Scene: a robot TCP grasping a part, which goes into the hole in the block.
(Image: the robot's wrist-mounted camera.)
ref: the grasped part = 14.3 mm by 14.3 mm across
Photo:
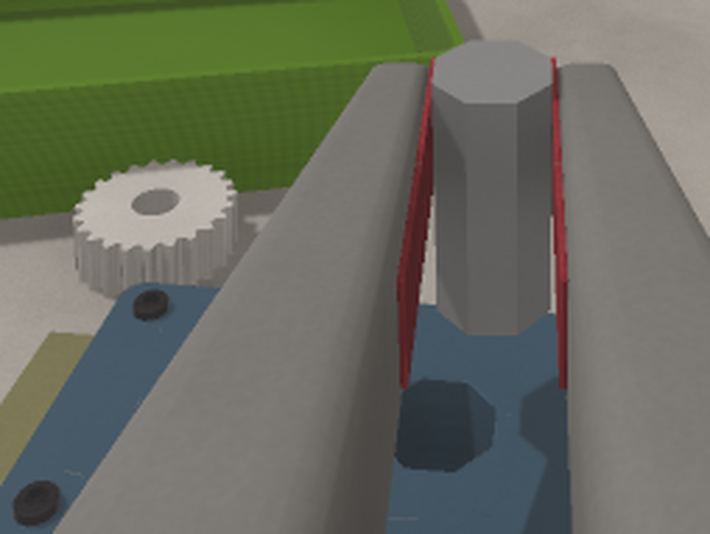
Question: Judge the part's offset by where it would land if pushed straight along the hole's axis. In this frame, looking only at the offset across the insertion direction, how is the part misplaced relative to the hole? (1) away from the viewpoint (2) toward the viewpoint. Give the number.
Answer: 1
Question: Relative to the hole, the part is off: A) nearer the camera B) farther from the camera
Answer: B
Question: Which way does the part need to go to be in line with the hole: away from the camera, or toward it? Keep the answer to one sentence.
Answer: It needs to go toward the camera.
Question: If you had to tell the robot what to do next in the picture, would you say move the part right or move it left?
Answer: I'd say move it left.
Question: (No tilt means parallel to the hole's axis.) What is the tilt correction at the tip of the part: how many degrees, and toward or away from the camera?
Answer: 4° toward the camera
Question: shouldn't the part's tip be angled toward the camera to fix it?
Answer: yes
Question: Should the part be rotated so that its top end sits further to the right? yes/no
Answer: yes
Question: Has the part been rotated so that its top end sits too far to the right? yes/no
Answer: no
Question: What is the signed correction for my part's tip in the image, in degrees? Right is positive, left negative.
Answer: -2°
